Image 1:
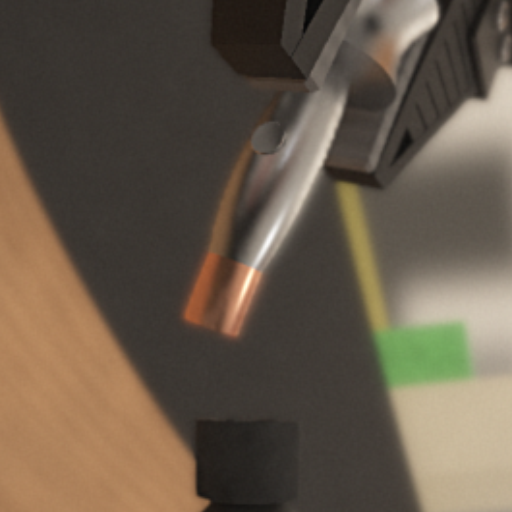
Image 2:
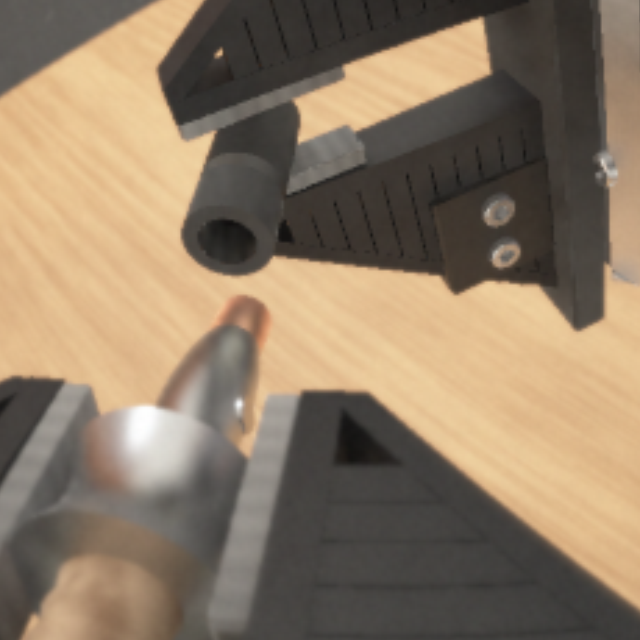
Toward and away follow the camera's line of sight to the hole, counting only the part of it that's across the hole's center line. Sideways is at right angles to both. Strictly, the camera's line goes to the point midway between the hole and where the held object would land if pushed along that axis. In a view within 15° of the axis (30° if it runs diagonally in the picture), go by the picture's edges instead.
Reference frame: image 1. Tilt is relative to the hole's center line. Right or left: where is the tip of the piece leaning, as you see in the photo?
left
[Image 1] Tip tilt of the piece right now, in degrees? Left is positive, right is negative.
+17°
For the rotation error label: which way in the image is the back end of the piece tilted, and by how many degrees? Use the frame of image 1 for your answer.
Right, 17°
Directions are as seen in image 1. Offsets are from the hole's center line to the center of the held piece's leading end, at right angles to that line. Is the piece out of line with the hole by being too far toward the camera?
Yes
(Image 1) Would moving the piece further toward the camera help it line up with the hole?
No
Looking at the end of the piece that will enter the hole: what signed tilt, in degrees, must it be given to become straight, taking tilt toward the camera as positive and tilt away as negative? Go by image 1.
11°
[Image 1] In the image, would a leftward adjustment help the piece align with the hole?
No
